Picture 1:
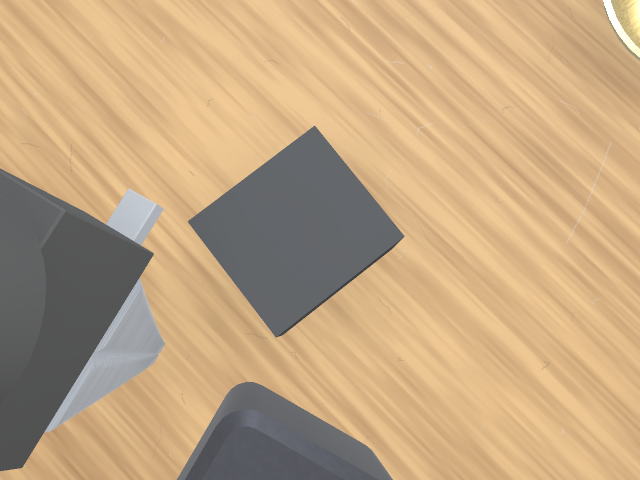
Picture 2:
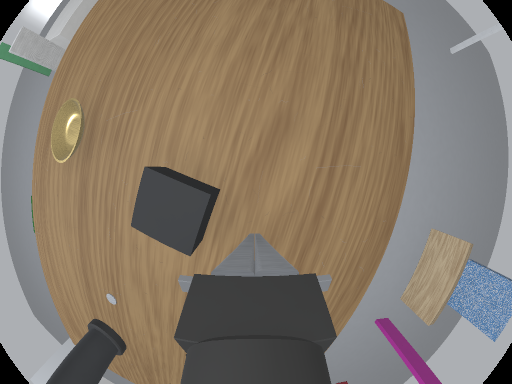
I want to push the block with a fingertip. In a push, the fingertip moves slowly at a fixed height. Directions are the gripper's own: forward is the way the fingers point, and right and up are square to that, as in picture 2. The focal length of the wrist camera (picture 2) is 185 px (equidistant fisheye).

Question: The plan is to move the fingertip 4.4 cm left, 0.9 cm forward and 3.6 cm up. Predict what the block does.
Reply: It slides, and turns counterclockwise by about 15° (seen from above).
